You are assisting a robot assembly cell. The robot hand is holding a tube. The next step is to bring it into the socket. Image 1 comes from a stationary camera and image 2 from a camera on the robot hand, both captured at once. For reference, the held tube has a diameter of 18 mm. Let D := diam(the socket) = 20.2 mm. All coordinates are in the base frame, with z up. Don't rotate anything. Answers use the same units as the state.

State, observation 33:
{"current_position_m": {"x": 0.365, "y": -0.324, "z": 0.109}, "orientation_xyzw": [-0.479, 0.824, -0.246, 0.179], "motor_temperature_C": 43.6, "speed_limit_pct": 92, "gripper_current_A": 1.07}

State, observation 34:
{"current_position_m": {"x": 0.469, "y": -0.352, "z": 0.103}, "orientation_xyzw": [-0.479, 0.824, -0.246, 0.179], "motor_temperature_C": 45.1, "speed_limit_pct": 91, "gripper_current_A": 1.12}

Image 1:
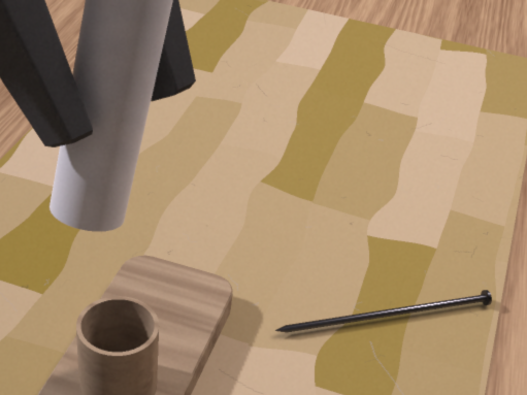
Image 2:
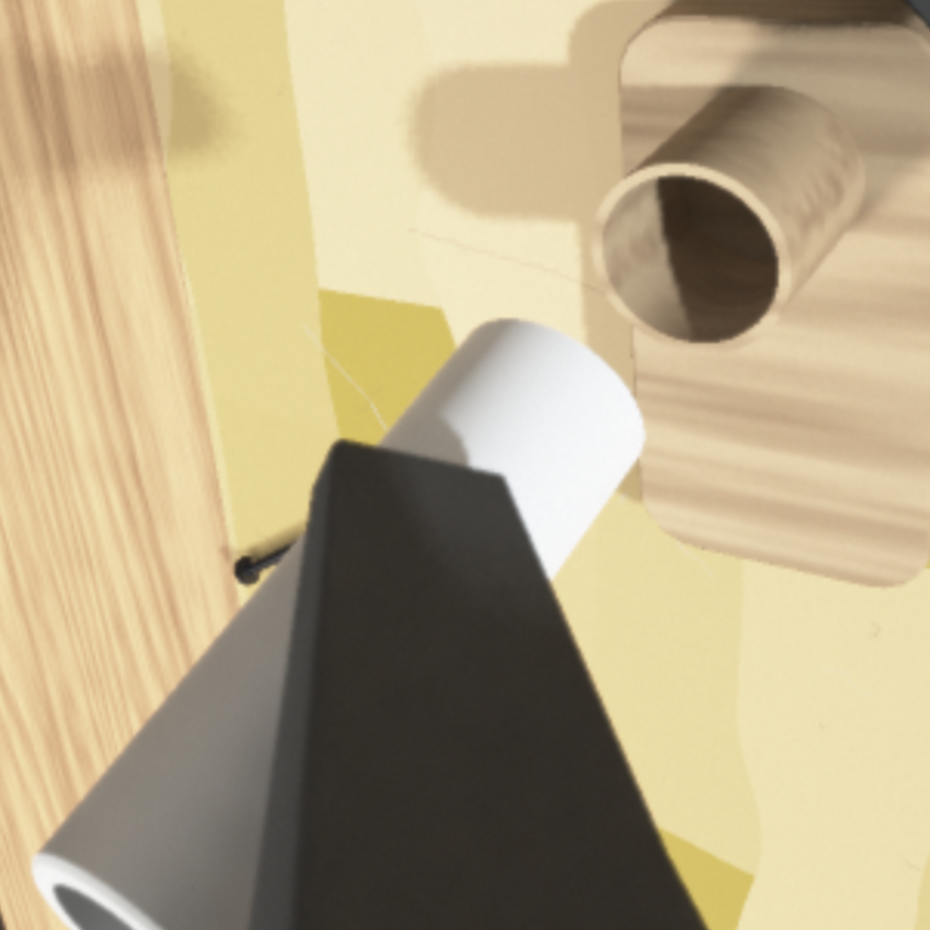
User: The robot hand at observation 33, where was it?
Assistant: {"x": 0.365, "y": -0.324, "z": 0.109}
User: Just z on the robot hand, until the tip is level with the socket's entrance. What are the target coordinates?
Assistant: {"x": 0.469, "y": -0.352, "z": 0.060}
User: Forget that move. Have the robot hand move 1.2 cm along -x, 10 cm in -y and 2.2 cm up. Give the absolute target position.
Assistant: {"x": 0.457, "y": -0.452, "z": 0.125}
